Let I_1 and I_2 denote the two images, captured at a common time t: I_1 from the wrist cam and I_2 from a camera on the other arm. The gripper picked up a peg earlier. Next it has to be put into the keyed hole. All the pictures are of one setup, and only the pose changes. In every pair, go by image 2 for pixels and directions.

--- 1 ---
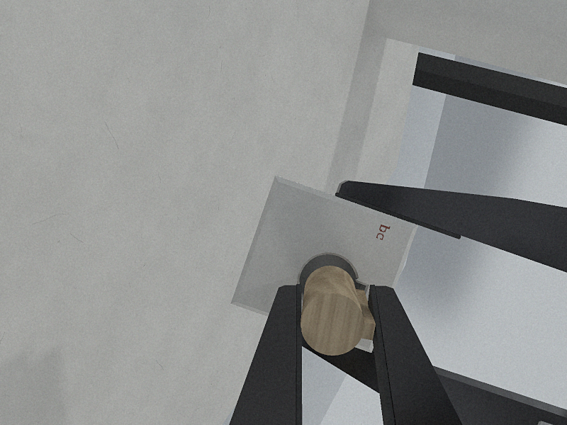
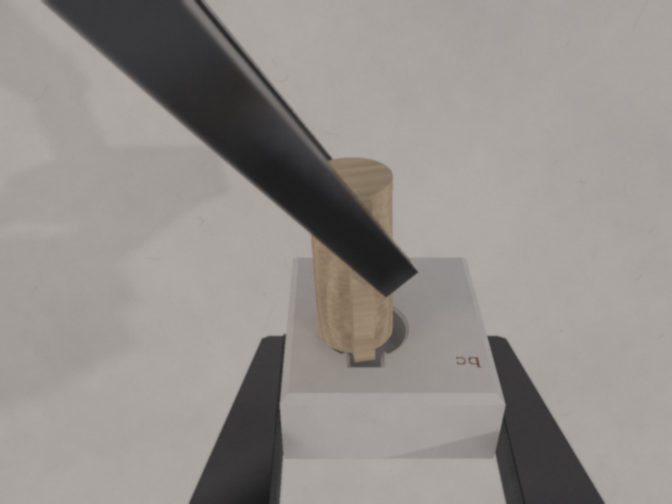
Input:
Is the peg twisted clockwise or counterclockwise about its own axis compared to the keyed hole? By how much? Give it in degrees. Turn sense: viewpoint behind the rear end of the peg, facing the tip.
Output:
9° counterclockwise
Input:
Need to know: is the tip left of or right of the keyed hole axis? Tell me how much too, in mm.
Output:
1.7 mm left
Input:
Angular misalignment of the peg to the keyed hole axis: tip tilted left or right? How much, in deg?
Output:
3° right

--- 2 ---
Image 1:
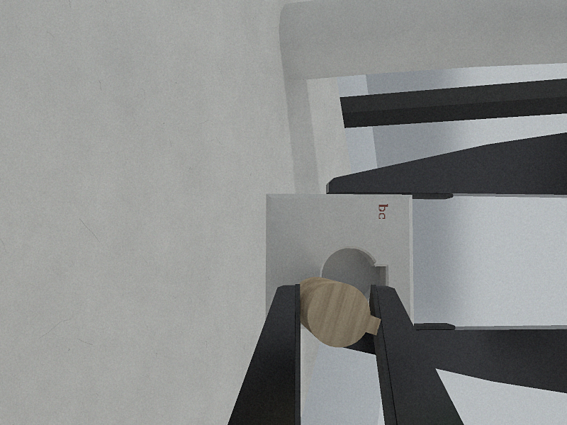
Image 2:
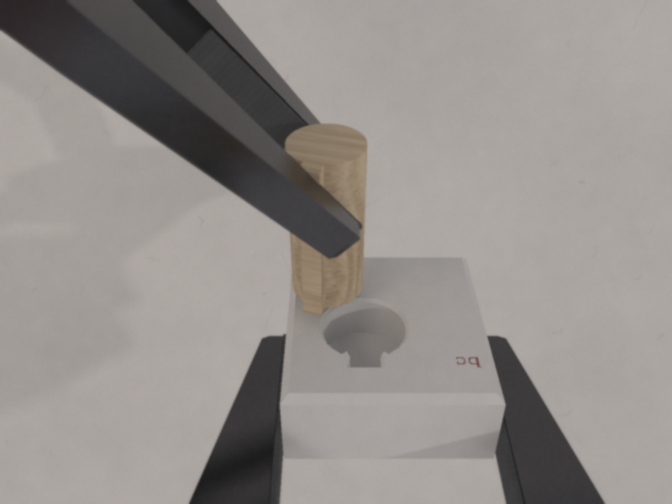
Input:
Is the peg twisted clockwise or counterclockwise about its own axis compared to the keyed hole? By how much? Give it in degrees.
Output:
17° clockwise
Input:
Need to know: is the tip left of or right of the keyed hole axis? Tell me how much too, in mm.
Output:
7.3 mm left
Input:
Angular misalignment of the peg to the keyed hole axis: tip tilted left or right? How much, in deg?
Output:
0°

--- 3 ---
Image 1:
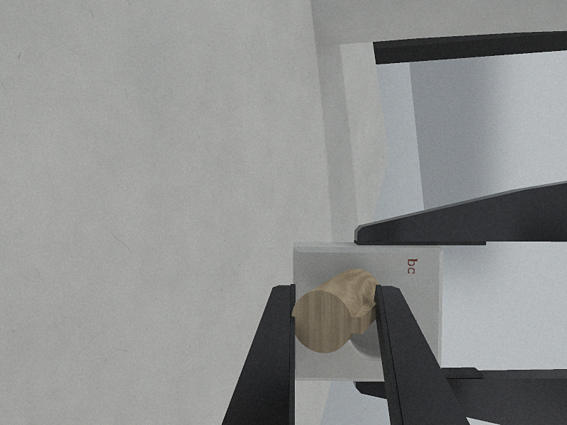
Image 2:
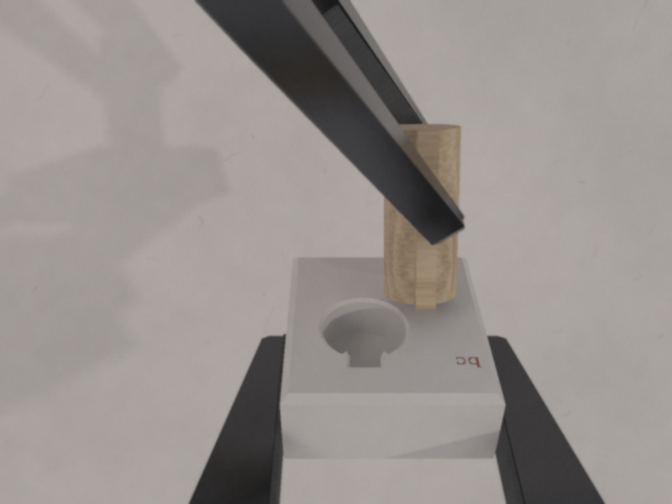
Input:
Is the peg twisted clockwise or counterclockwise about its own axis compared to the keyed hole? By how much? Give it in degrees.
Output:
0°
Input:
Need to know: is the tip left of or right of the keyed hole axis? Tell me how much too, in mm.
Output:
10.5 mm right
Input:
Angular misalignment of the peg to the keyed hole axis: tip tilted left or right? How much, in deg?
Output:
3° right

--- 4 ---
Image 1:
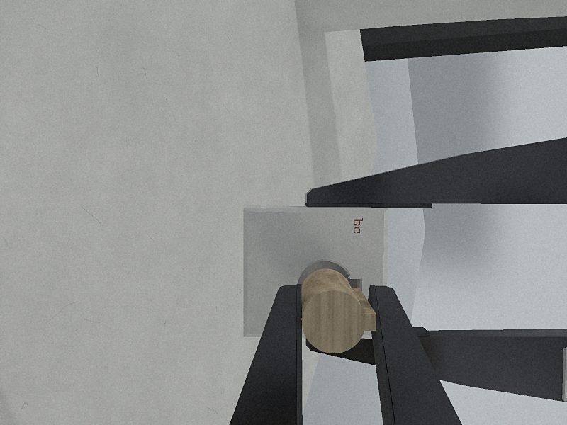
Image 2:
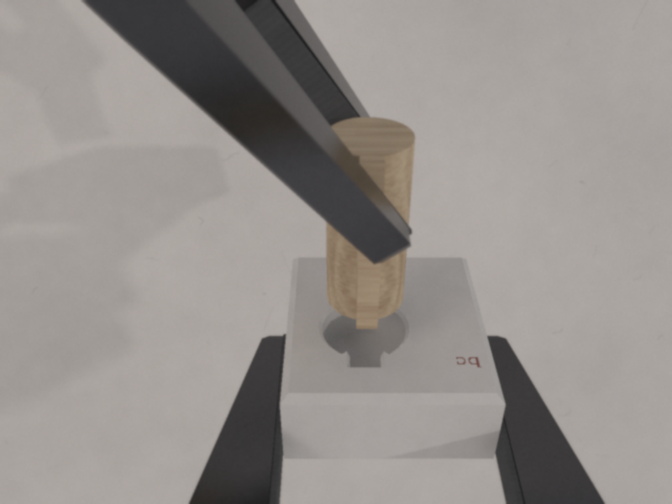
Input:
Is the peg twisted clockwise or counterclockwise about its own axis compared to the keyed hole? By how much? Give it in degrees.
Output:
0°
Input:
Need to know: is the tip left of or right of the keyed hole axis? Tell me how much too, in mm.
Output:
0.0 mm
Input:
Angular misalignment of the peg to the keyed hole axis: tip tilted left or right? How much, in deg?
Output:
0°

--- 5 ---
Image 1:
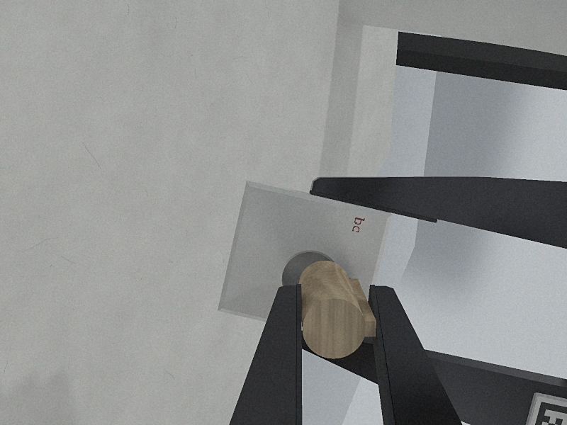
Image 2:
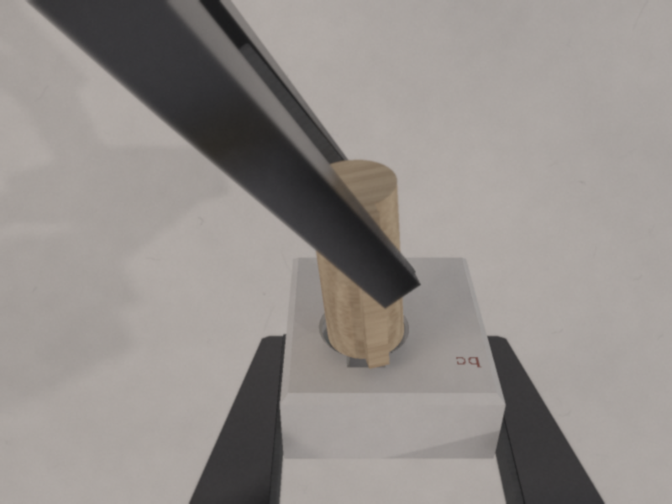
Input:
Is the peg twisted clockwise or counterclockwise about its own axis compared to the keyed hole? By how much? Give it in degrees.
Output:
13° counterclockwise
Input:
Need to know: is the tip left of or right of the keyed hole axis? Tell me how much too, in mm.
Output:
0.4 mm right
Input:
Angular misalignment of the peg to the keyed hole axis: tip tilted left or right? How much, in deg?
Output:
5° right
